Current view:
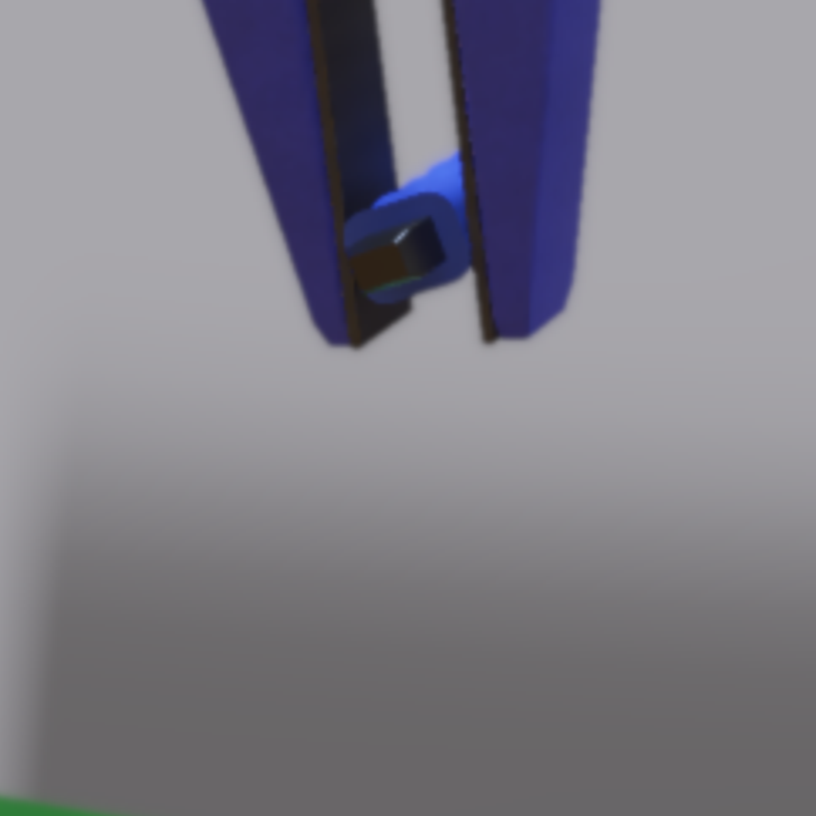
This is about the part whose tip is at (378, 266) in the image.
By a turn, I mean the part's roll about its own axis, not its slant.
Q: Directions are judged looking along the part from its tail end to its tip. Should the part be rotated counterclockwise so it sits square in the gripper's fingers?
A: Yes
